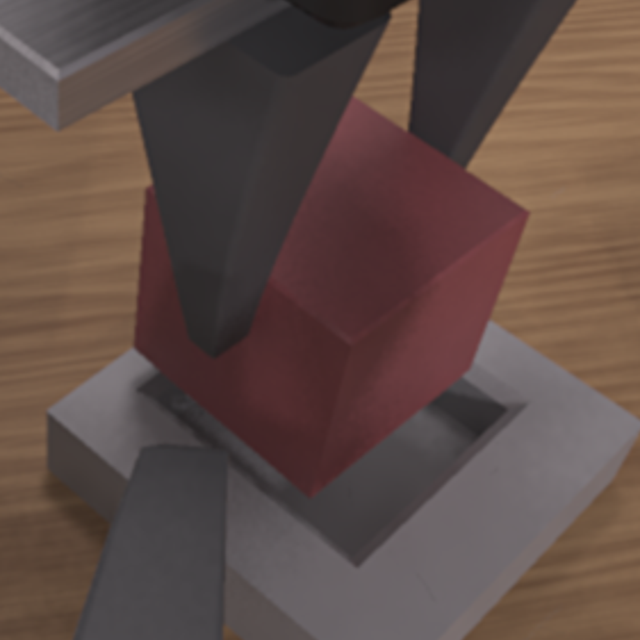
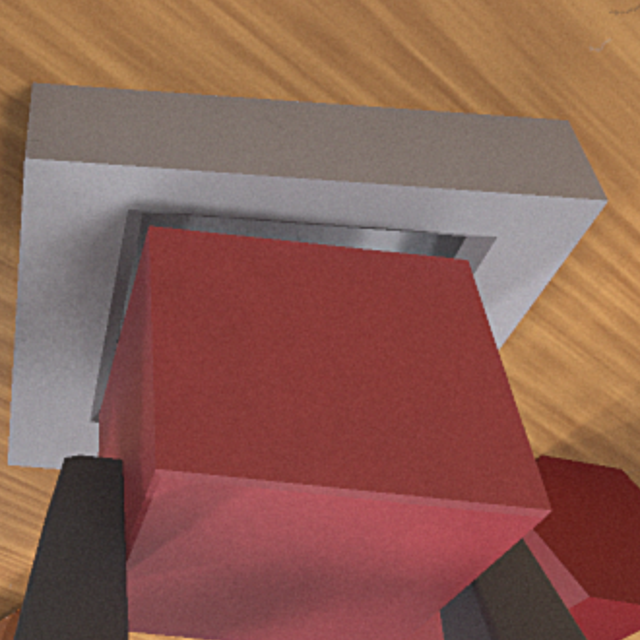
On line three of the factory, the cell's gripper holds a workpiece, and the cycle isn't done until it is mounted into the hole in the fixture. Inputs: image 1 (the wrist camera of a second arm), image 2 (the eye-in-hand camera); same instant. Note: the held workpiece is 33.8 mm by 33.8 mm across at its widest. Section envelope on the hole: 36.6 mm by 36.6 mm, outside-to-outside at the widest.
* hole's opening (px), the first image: [334, 395]
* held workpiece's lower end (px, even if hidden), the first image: [301, 361]
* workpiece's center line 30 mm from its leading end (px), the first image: [337, 204]
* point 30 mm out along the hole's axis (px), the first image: [374, 246]
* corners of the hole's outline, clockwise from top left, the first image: [154, 390], [318, 266], [512, 401], [354, 550]
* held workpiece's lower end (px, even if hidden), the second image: [259, 343]
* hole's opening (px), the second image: [263, 342]
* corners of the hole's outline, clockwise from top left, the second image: [143, 224], [471, 248], [357, 435], [104, 414]
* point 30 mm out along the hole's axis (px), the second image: [290, 552]
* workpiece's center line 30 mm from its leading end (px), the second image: [288, 569]
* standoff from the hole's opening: 4.9 mm
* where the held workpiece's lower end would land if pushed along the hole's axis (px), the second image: [256, 313]
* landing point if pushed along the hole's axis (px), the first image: [296, 383]
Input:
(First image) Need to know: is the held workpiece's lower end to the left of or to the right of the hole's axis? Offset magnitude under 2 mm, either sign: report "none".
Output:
left
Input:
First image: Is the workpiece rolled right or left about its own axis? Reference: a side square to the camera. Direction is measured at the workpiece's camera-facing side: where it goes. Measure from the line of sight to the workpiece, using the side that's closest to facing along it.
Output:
left
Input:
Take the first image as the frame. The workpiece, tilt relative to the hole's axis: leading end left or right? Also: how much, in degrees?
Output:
0°
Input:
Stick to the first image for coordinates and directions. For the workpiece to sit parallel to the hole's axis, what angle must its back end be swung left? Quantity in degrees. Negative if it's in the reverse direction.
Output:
0
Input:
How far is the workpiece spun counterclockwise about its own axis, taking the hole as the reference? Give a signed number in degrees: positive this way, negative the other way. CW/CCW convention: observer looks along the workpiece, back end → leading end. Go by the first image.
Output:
-2
